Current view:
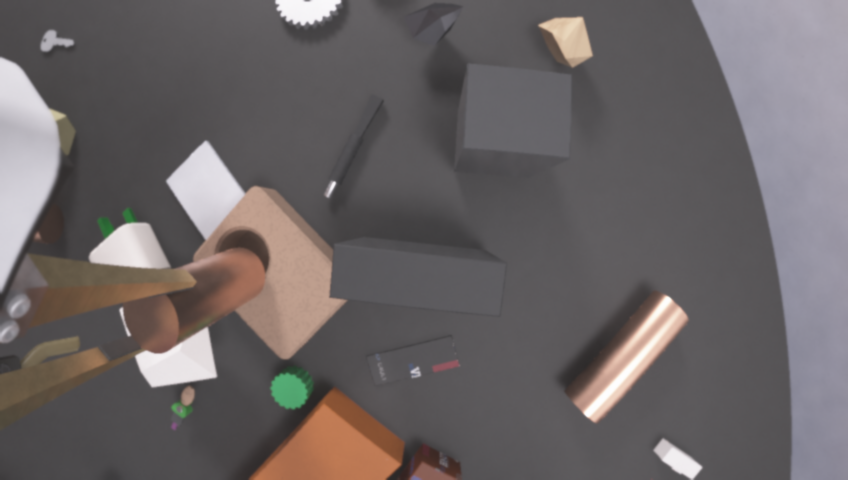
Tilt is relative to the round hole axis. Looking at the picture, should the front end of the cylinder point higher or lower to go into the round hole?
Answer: lower
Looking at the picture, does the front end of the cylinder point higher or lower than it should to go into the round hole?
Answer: higher
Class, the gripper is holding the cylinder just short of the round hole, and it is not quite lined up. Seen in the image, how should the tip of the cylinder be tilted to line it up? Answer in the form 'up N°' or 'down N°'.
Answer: down 5°
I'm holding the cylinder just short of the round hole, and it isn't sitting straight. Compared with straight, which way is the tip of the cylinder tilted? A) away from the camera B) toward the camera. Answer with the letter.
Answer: B
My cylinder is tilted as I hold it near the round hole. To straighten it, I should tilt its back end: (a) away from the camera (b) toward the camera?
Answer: b
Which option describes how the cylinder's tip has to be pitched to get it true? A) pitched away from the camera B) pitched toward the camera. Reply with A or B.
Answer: A
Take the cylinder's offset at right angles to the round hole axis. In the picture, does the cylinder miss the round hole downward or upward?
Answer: It misses downward in the picture.
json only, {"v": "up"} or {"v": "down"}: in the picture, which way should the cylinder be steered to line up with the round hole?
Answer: {"v": "up"}
